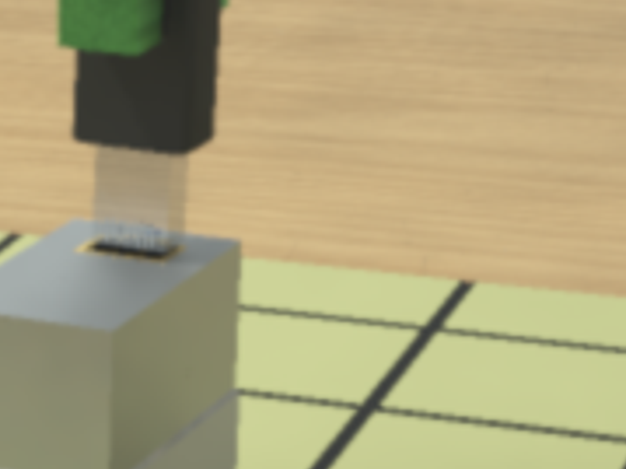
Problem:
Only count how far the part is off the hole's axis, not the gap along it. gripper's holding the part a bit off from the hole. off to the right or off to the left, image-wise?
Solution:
to the right
